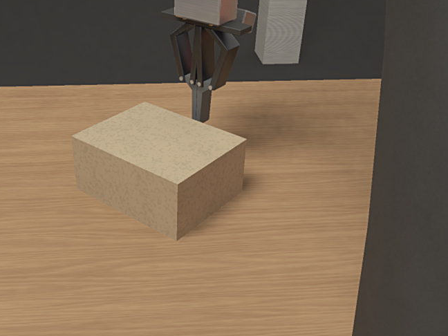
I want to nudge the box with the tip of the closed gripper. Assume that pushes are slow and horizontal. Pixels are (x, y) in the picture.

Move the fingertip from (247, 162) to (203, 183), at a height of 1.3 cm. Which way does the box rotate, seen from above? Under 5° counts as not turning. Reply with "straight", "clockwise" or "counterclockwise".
clockwise
